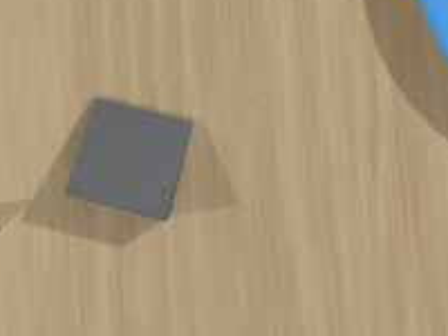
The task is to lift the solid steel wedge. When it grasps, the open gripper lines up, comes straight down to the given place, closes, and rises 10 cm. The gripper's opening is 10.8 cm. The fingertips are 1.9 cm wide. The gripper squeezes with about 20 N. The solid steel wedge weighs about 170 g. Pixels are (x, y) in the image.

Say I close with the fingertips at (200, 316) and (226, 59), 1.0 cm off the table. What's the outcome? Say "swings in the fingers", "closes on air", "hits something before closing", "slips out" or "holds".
closes on air
